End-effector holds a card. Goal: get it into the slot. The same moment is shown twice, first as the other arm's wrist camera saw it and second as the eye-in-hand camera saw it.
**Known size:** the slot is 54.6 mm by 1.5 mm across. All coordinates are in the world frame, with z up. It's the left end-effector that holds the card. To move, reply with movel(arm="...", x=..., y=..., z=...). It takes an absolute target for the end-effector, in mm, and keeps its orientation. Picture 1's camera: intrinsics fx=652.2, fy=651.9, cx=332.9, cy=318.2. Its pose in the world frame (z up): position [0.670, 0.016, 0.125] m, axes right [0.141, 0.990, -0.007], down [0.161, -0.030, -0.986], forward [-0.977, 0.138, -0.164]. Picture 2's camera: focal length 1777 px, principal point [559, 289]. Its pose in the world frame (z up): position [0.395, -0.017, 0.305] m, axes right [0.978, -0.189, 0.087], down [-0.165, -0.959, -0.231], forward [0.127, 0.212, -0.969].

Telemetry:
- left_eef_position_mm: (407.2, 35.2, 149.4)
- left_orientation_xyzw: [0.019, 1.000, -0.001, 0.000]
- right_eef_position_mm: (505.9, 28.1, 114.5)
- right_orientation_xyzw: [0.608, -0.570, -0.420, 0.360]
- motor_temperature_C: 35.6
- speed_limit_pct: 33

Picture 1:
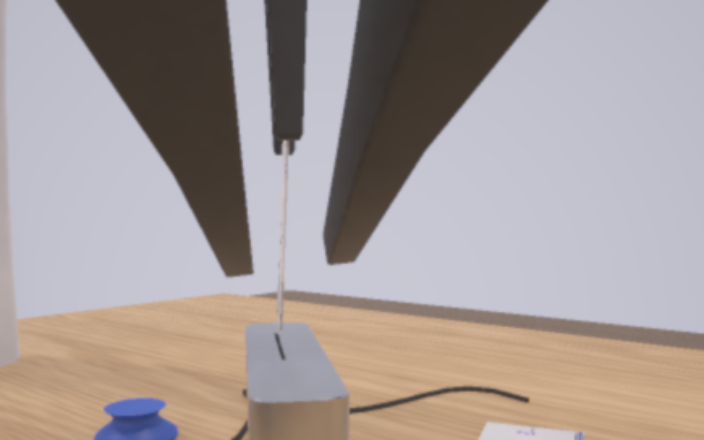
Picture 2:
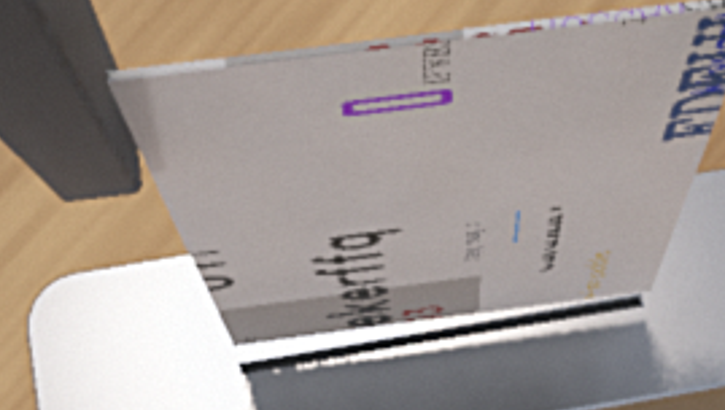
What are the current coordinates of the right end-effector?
(505.9, 28.1, 114.5)
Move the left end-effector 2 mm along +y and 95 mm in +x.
movel(arm="left", x=502.2, y=37.2, z=149.4)
